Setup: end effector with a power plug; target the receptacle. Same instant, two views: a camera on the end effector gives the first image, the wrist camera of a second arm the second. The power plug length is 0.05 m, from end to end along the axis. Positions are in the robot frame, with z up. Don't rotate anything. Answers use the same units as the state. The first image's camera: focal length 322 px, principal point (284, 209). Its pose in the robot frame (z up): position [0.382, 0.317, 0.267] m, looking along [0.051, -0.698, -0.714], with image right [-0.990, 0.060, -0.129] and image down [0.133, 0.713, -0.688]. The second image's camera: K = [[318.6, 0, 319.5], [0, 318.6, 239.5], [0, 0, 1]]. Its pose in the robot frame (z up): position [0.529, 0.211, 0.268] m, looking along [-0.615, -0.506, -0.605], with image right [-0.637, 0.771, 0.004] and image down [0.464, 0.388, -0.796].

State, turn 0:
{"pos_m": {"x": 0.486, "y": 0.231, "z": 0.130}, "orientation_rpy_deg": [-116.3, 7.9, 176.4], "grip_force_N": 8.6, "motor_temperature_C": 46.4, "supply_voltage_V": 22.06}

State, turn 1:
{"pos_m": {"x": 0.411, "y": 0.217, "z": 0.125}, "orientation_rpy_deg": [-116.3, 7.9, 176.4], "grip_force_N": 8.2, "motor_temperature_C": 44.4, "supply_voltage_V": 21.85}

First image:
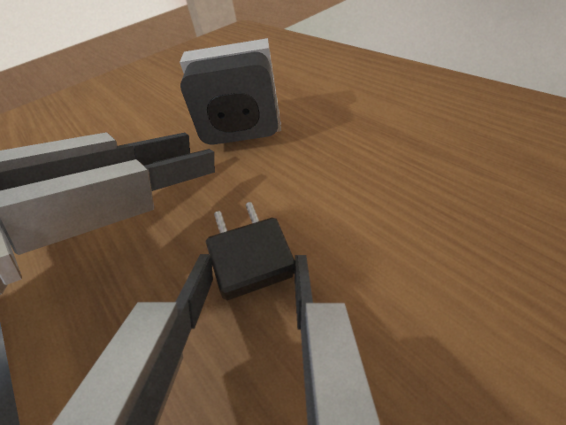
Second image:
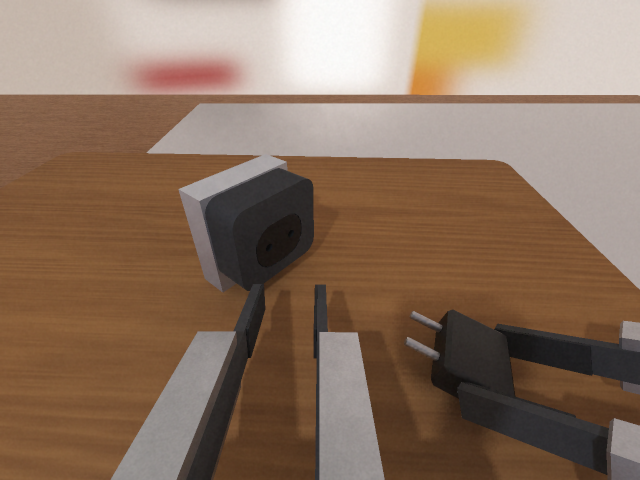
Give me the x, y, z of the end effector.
{"x": 0.411, "y": 0.217, "z": 0.125}
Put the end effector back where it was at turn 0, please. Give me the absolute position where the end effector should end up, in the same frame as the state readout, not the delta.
{"x": 0.486, "y": 0.231, "z": 0.130}
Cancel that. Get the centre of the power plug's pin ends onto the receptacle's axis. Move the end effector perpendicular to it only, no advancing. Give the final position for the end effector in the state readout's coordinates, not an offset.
{"x": 0.412, "y": 0.217, "z": 0.137}
